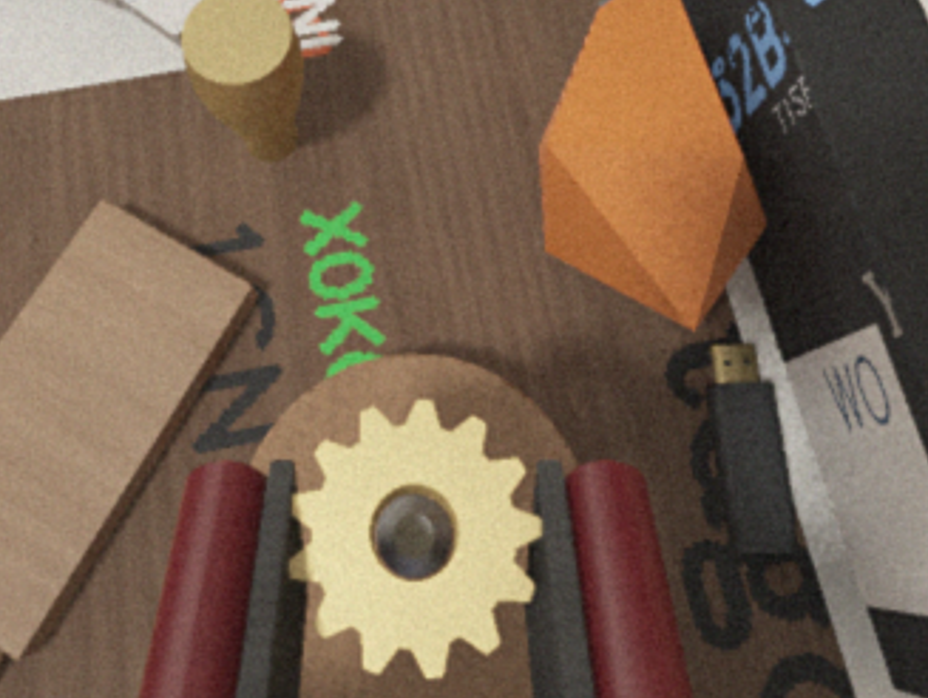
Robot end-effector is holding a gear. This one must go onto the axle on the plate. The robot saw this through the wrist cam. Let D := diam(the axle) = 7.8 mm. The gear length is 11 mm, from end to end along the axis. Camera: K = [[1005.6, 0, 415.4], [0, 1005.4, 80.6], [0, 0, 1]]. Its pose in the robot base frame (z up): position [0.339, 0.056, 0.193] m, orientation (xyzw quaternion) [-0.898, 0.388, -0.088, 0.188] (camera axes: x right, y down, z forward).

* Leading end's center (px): (414, 537)
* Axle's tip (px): (414, 535)
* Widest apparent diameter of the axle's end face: 45 px
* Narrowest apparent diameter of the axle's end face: 41 px
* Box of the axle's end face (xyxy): [393, 513, 434, 558]
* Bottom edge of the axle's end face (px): (414, 558)
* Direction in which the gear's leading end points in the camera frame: [0.00, 0.45, 0.89]
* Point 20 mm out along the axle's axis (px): (416, 537)

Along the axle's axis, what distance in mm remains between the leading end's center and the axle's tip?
Can't tell exactly when looking along the axis: about 0 to 6 mm. A side view would help.
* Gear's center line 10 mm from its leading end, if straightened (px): (415, 538)
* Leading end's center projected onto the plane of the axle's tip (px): (414, 537)

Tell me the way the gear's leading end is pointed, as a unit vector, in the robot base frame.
[-0.03, -0.04, -1.00]

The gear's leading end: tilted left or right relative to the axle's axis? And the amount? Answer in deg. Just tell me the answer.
1° right

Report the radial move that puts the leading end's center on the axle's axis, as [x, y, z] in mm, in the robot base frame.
[0.1, 0.1, 0.0]

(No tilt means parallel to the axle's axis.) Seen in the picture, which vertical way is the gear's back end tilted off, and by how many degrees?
Up, 3°

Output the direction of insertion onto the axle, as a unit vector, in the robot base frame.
[0.00, 0.00, -1.00]
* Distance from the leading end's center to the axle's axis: 0.1 mm
